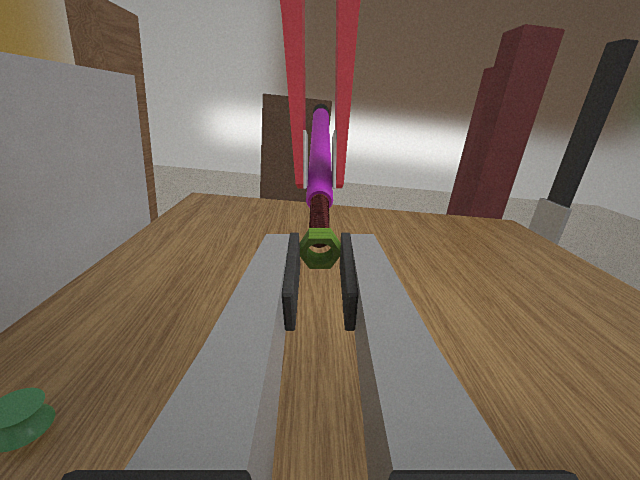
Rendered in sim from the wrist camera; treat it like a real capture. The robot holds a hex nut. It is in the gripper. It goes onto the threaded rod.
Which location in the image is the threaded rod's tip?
(319, 239)
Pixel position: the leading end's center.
(319, 242)
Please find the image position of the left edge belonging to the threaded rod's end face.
(308, 239)
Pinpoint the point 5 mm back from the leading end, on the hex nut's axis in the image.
(319, 254)
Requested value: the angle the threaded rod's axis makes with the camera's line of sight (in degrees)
37 degrees
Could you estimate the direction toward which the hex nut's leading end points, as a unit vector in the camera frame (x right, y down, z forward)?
[0.00, -0.56, 0.83]
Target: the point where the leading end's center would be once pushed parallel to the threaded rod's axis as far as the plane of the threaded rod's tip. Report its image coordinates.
(320, 240)
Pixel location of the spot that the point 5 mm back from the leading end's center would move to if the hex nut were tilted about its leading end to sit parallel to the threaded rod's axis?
(319, 254)
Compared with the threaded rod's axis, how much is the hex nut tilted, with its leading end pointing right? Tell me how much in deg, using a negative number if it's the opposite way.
0
